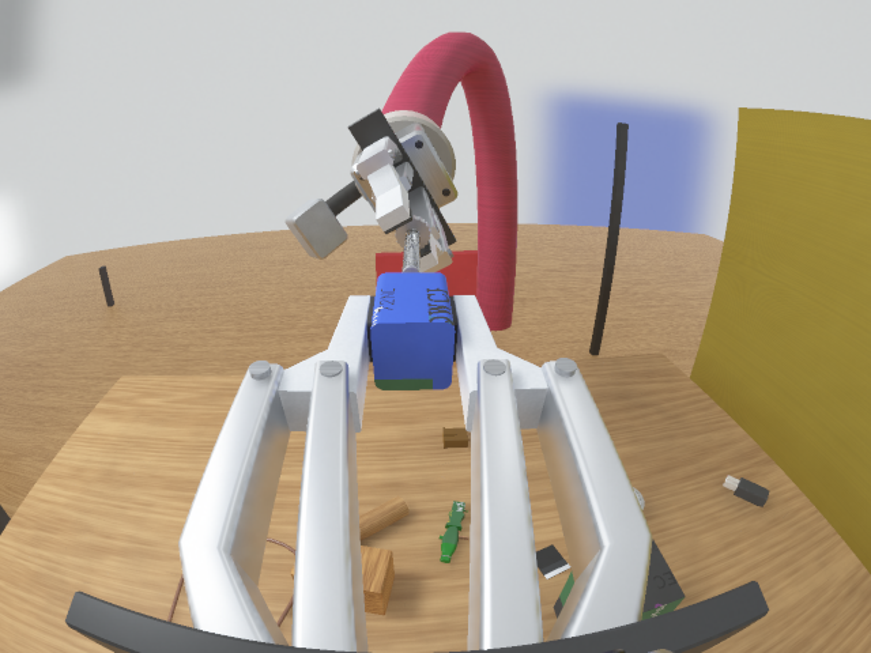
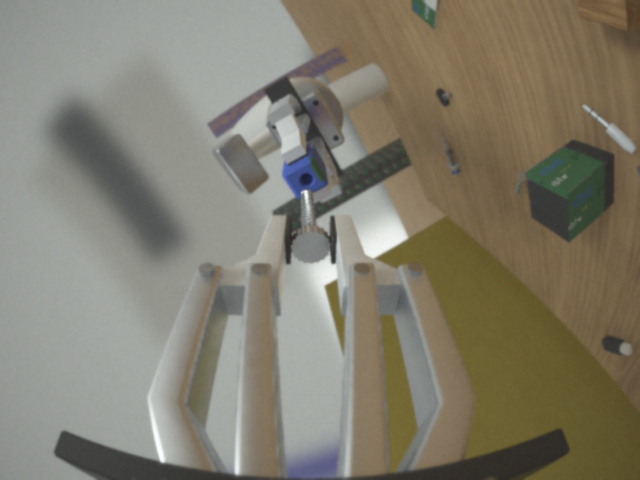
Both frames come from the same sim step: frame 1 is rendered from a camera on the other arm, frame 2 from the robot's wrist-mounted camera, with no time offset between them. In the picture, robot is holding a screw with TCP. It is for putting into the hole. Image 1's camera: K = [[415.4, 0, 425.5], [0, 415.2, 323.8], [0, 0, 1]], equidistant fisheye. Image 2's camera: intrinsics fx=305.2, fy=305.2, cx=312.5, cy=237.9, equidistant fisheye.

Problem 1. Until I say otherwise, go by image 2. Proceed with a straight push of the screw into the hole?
Yes. It's lined up and straight, so guide it straight in.
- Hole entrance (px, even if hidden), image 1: (412, 302)
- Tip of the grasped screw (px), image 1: (410, 274)
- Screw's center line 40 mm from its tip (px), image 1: (413, 232)
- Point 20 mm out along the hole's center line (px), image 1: (412, 271)
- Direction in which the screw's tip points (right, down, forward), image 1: [0.01, 0.54, -0.84]
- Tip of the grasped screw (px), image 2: (307, 194)
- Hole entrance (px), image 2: (306, 180)
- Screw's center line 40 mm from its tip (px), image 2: (310, 246)
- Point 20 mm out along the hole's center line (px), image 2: (307, 197)
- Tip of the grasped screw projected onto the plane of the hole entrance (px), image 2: (306, 179)
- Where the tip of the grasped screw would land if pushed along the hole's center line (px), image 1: (411, 303)
